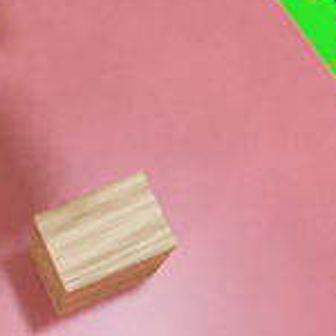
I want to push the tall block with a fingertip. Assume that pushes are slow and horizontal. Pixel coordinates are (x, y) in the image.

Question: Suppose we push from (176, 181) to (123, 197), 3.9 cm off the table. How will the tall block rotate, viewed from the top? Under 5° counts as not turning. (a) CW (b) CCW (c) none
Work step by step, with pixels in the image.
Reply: In the image, it goes mostly left.
The center of mass is at (97, 248).
The push's line passes above the center of mass.
Pushing left, above the center of mass, turns it counterclockwise.
Answer: b
